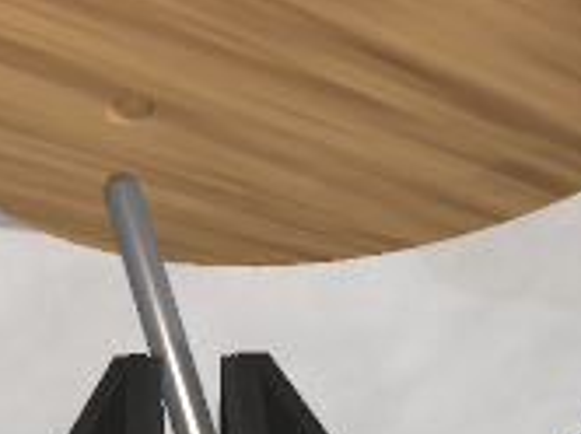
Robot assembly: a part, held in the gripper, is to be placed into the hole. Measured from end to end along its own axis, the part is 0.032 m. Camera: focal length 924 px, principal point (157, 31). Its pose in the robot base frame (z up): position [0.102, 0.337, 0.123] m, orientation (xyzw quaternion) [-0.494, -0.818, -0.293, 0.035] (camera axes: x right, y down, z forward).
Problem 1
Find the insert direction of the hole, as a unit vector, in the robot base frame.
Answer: [-0.49, -0.02, -0.87]
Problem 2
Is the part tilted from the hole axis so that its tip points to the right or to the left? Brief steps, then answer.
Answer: Tip at (116, 174)
20 mm back along its center line: (169, 349)
If it were straight, that would be at (124, 349)
The difference has a component of 45.4 px to the right
At about 9.64 px/mm, that's 45.4 / 9.64 = 4.7 mm
Its tail end leans asin(4.7 / 20) = 14° that way, so its tip points to the left
Answer: Left
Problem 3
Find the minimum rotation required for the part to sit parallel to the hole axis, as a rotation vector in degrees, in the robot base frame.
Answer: [16, -1, -9]
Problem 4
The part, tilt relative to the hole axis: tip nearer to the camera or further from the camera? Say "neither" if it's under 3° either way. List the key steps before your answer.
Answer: If it were straight, the part would be seen about 62° from end-on
It's seen about 74° from end-on
Its tail end leans 74 - 62 = 12° further from the camera, so its tip points nearer to the camera
Answer: Nearer
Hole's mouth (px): (130, 111)
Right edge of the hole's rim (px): (152, 109)
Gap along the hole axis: 9.2 mm
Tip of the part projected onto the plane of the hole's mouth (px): (113, 106)
